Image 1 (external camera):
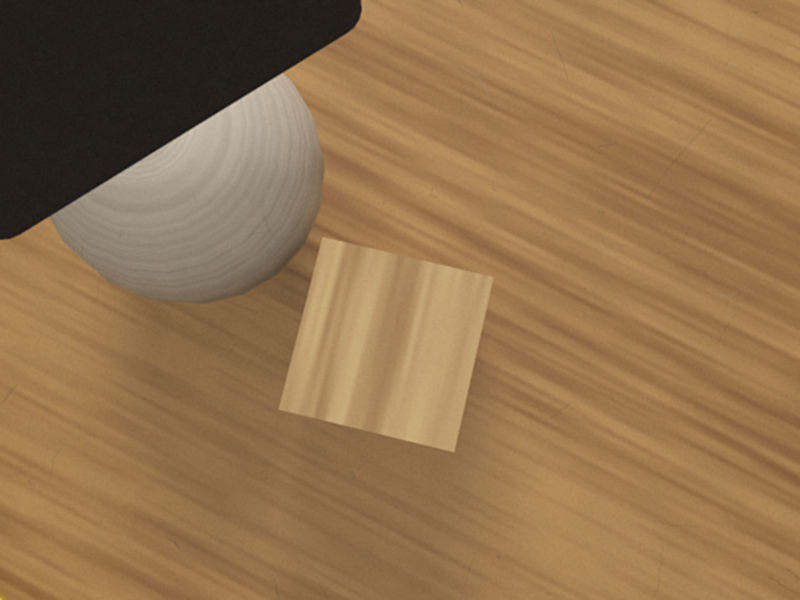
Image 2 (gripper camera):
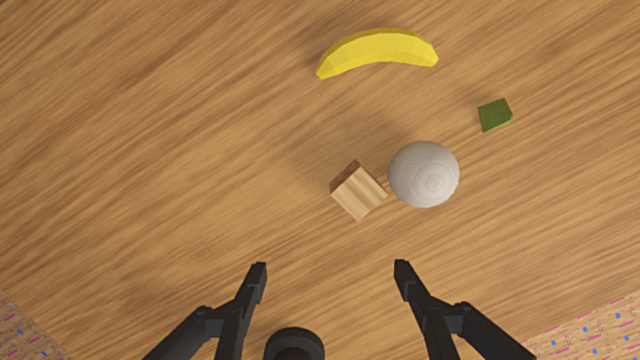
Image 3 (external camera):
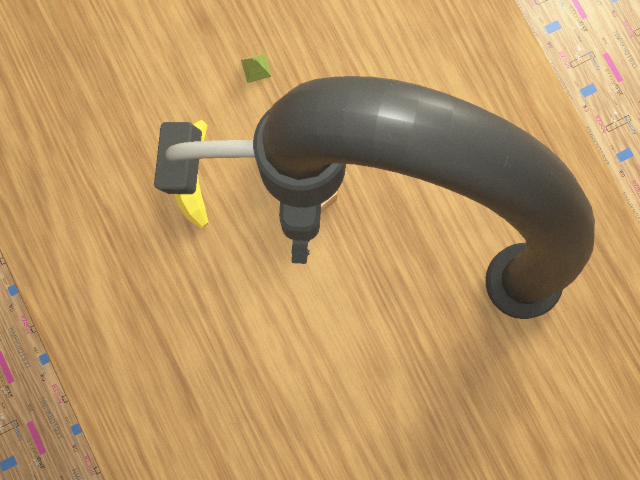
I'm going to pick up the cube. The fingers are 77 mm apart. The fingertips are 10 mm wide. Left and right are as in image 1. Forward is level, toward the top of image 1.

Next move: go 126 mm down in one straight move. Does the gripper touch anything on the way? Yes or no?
No
